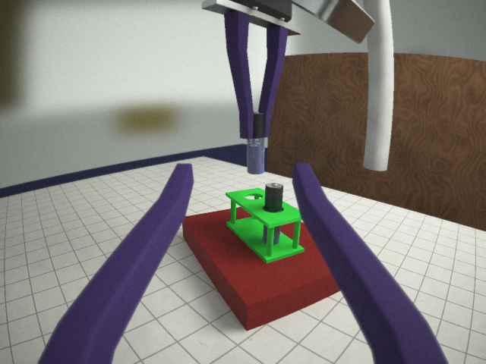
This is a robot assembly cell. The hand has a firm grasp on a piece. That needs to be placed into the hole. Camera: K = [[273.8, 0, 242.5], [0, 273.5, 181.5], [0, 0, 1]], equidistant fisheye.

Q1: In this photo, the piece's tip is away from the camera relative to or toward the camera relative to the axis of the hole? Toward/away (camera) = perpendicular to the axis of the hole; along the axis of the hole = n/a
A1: Toward

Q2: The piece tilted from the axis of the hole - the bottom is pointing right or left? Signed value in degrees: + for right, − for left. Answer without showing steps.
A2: 1

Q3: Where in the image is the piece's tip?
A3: [255, 172]

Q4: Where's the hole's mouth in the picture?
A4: [253, 195]

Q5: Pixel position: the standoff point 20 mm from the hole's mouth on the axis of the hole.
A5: [253, 174]

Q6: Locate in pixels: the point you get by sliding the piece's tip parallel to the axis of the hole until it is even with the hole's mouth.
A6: [254, 199]
